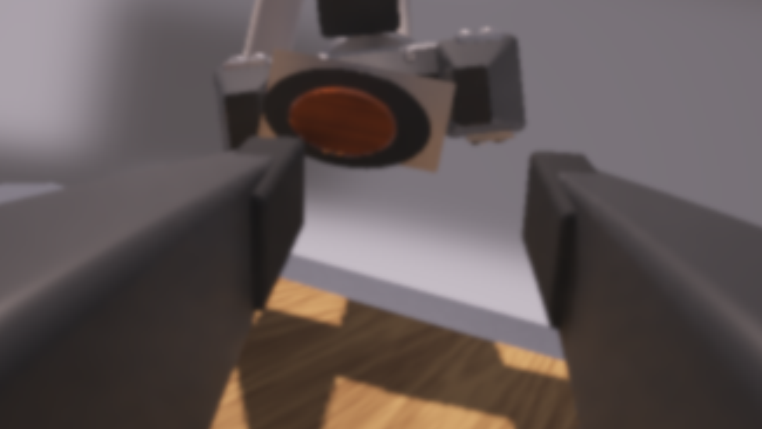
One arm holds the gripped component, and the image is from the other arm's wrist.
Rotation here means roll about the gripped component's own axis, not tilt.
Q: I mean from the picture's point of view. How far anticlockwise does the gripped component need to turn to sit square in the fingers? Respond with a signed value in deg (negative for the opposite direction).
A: 17.6
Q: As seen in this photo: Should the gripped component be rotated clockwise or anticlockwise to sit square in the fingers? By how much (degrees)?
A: 17.6° anticlockwise
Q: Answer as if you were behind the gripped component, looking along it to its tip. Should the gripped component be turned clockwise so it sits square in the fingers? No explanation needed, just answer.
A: Yes
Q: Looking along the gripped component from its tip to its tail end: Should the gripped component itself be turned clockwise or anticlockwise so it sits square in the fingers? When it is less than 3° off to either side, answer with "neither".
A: Anticlockwise
